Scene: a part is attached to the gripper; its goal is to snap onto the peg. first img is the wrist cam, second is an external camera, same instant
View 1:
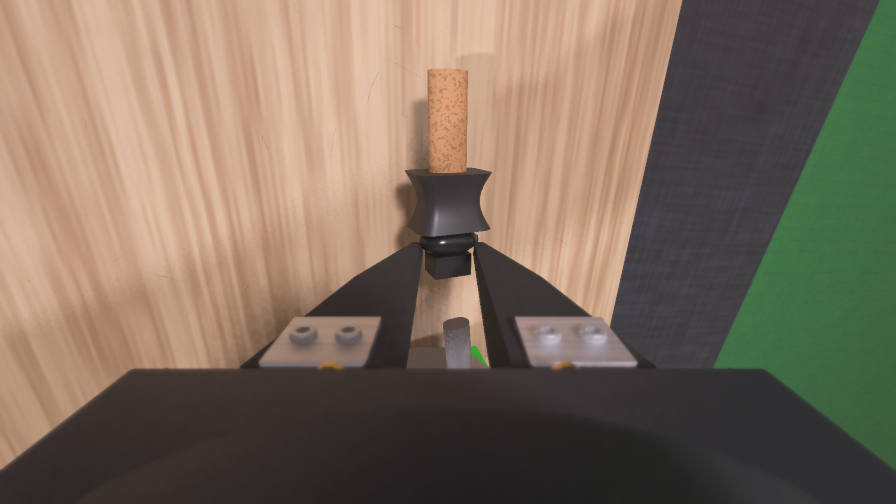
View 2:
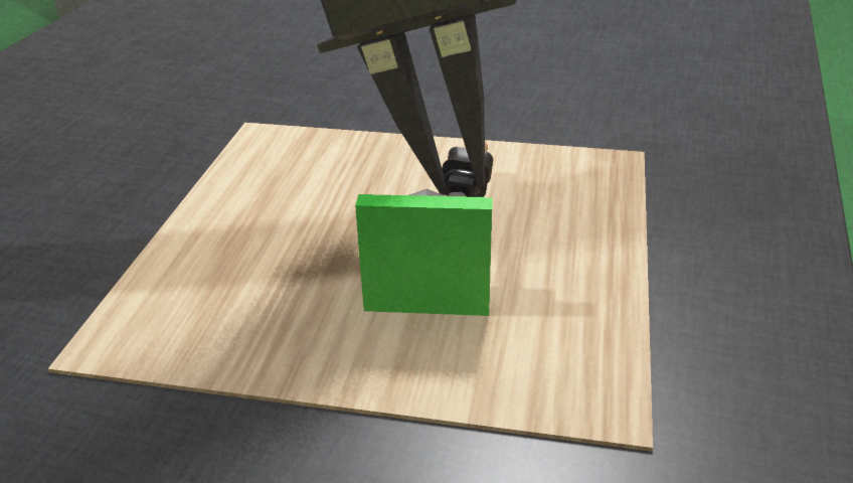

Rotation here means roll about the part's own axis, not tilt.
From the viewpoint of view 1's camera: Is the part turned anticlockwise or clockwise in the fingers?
anticlockwise
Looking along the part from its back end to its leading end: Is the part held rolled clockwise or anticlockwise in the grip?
anticlockwise
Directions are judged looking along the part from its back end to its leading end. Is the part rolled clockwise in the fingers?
no
